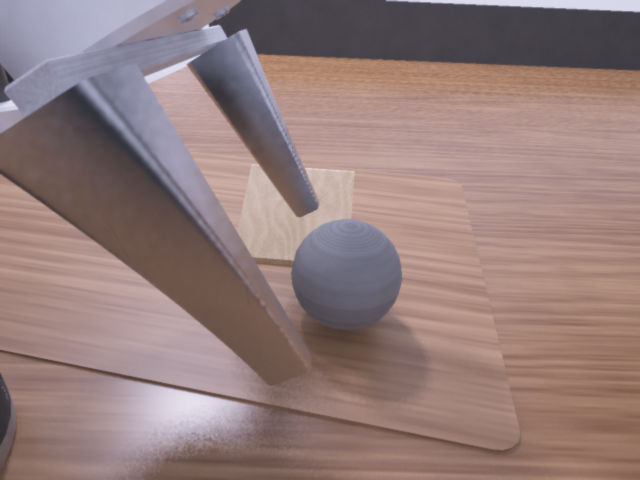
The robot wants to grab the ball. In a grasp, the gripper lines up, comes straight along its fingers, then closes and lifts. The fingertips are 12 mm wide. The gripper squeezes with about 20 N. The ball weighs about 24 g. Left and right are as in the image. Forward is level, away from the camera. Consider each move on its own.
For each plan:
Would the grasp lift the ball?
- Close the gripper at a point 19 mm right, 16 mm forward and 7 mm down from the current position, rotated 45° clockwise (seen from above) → Yes.
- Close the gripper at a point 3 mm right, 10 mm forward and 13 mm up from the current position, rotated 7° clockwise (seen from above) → No.
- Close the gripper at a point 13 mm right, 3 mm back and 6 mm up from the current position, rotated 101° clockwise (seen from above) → No.
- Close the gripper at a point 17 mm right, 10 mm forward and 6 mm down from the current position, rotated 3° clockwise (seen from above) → Yes.
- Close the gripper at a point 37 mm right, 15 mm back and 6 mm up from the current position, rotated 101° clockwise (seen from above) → No.
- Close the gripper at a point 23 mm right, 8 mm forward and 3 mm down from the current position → Yes.
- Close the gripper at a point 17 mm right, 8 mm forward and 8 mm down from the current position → Yes.
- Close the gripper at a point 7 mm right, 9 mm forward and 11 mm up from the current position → No.
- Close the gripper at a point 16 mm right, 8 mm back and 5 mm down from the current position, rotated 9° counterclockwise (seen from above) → Yes.
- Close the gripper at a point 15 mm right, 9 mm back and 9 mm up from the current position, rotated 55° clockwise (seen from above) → No.
